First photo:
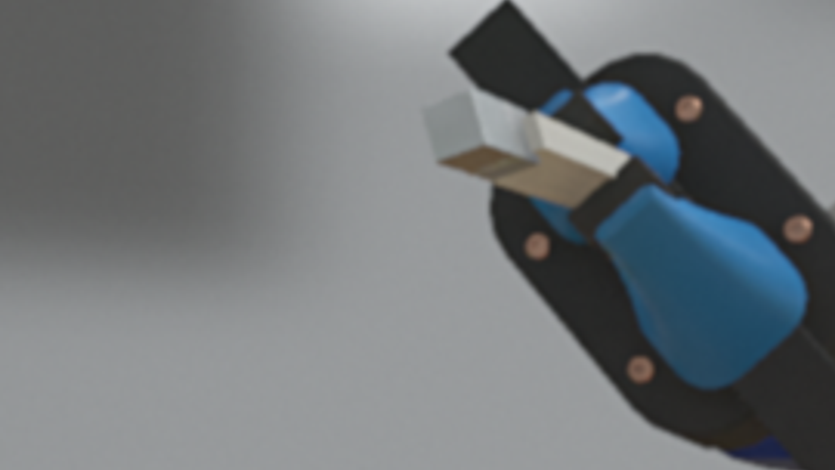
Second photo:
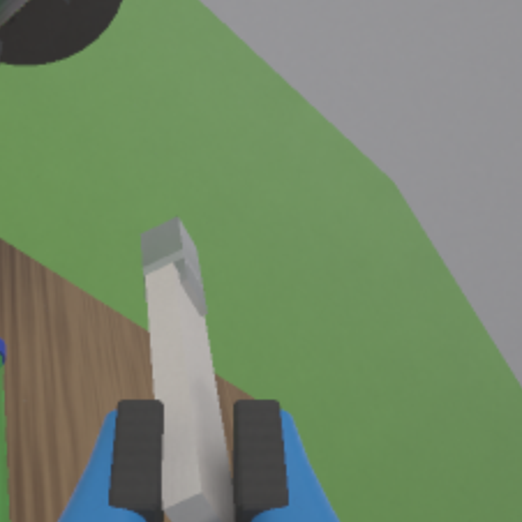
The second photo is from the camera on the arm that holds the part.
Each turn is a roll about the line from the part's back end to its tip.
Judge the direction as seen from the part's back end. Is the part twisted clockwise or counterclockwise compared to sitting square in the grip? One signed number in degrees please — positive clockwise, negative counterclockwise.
-26
